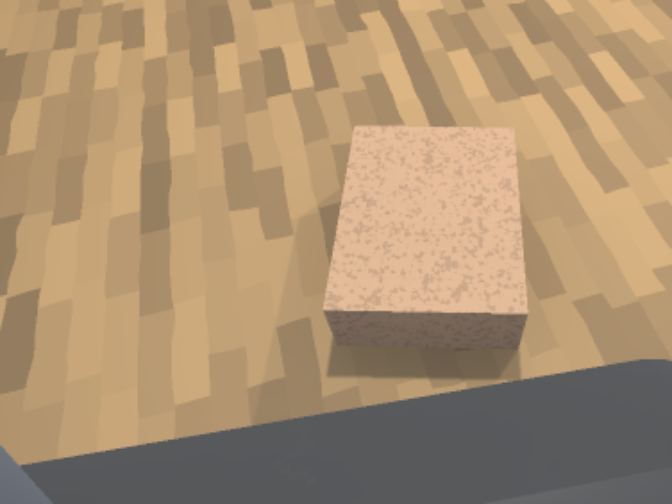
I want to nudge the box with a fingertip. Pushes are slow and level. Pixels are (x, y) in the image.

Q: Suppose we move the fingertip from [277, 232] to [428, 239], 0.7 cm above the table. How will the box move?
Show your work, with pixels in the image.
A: In the image, it goes mostly right.
The center of mass is at [431, 230]. Projected to the push's height, it's at [431, 239].
The push's line passes through the center of mass.
Pushing right, through the center of mass, slides it with almost no turn.
Answer: It slides along with almost no turn.
